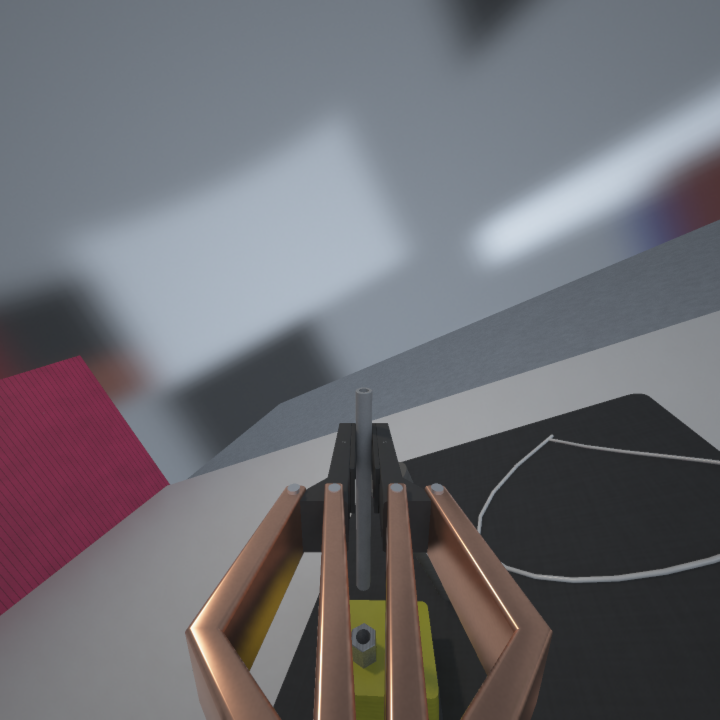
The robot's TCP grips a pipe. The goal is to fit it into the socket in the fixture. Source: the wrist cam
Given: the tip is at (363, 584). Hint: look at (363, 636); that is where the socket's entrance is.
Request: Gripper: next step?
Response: Tilt the pipe's back end 3 degrees to the left and 4 degrees further from the camera, pivoting on its tip. Shift the pipe 2.5 mm to the left and 1.6 mm nearer to the camera. Then guide it straight in.
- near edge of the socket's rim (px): (363, 644)
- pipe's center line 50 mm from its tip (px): (363, 517)
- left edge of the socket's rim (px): (356, 637)
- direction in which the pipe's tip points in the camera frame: [0.00, 0.96, 0.28]
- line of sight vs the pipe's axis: 39 degrees
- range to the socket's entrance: 27.2 cm
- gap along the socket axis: 38.5 mm
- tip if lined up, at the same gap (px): (359, 586)
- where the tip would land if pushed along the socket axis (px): (366, 633)
